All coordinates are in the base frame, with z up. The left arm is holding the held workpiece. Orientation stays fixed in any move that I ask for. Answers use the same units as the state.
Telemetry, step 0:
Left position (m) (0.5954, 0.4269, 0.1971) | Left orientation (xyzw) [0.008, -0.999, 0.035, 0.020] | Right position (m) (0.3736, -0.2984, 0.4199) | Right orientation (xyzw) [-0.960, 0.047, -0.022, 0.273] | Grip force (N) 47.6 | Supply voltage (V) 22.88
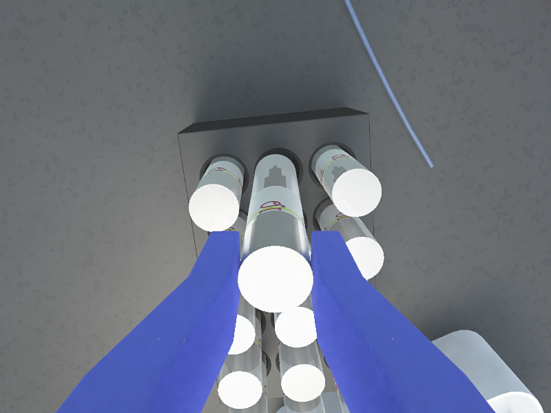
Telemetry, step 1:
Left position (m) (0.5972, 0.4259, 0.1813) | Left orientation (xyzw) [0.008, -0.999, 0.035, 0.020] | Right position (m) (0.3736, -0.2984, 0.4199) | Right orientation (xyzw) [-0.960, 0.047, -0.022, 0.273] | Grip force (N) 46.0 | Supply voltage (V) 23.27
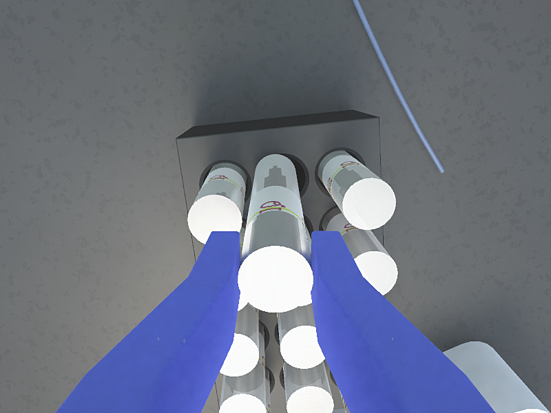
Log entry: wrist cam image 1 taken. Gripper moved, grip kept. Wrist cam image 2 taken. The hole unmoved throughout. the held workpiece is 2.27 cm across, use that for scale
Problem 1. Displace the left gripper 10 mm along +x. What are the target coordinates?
(0.6072, 0.4259, 0.1813)

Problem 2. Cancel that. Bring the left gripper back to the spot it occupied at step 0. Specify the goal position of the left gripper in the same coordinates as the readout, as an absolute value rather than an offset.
(0.5954, 0.4269, 0.1971)
